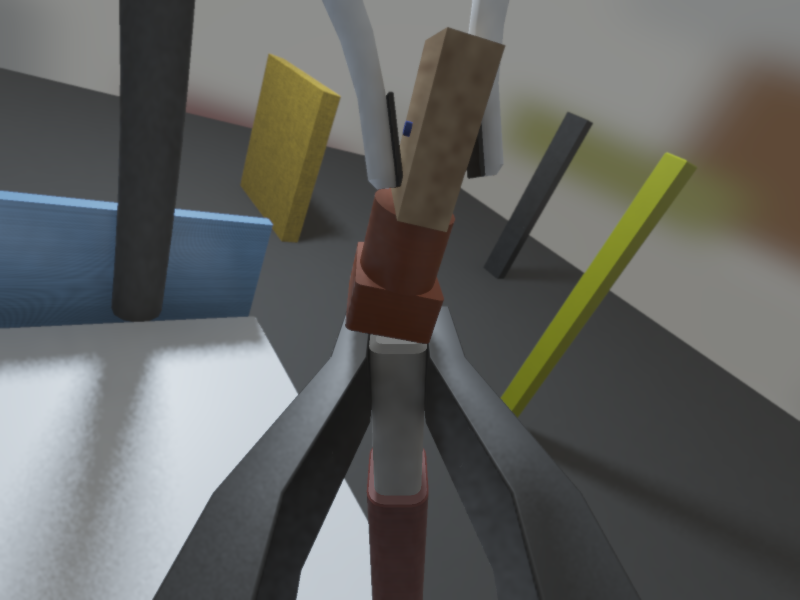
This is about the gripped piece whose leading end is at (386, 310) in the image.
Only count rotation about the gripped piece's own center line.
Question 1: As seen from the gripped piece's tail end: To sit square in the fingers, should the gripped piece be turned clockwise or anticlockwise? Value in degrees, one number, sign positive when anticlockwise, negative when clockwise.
+11.6
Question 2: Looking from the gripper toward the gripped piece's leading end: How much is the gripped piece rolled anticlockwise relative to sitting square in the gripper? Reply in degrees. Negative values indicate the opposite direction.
-11.6
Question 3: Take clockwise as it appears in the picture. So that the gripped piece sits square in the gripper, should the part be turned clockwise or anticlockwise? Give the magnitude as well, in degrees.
11.6° anticlockwise
